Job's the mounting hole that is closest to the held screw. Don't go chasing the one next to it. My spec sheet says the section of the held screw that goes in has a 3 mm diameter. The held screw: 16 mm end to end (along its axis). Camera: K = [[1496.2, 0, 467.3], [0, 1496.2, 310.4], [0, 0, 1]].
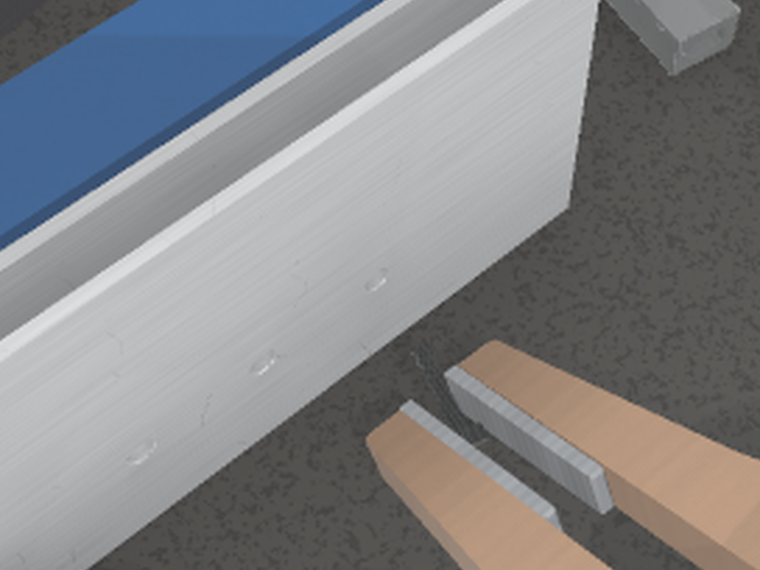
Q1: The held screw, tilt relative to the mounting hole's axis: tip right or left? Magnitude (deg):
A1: 18° right

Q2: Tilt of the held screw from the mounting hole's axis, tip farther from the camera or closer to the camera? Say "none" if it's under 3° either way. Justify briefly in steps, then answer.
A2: If it were straight, the held screw would be seen about 69° from end-on
It's seen about 81° from end-on
Its back end leans 81 - 69 = 12° farther from the camera, so its tip points closer to the camera
Answer: Closer

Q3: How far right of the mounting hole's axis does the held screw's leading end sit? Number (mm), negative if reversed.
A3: -2.3

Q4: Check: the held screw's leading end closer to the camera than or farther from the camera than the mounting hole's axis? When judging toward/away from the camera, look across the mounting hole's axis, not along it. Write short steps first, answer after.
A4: Tip at (419, 346), mounting hole at (377, 280)
Gap along the axis ≈ 10.4 mm
Pushed straight in, it lands at (372, 298)
Its miss has a component of 9.5 px farther from the camera
Scale that way ≈ 2.77 px/mm
Offset = 9.5 / 2.77 = 3.4 mm
Answer: Farther
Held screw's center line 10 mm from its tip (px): (449, 409)
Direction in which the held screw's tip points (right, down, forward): [-0.44, -0.88, 0.16]
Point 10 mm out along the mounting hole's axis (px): (422, 327)
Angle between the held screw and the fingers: 44°
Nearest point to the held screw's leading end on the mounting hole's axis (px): (424, 329)
